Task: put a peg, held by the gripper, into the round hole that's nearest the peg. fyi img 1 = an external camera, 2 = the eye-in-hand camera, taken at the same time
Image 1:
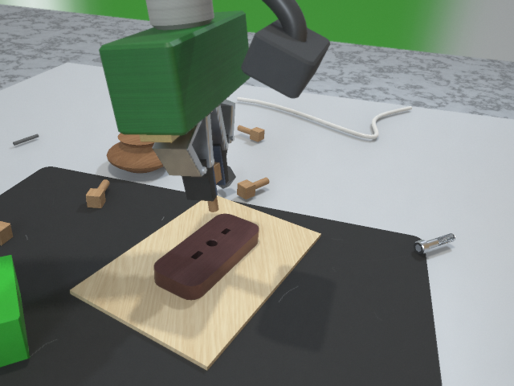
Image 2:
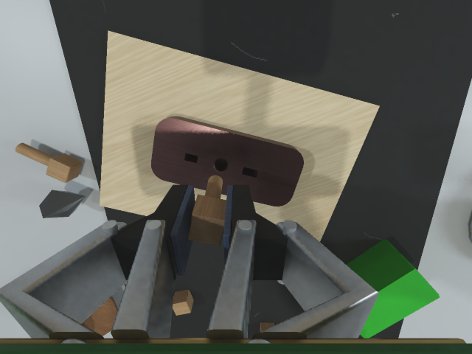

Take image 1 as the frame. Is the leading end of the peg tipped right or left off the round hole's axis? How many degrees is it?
Right, 9.2°

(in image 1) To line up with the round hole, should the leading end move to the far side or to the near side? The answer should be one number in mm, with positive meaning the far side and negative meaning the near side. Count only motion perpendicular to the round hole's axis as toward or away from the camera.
0.2
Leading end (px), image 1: (213, 209)
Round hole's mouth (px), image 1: (212, 242)
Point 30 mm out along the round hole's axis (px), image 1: (212, 211)
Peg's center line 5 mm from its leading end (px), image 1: (213, 204)
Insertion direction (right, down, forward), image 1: [-0.07, 0.87, 0.49]
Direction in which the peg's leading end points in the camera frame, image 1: [0.09, 0.89, 0.46]
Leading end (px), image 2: (215, 181)
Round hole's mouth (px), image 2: (220, 165)
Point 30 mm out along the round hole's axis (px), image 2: (216, 181)
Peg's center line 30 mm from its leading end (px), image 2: (209, 216)
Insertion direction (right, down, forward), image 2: [0.01, -0.34, 0.94]
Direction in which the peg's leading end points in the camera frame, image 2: [0.00, -0.49, 0.87]
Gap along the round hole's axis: 32.2 mm
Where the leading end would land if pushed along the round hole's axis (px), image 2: (220, 164)
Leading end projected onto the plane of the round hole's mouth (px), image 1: (212, 242)
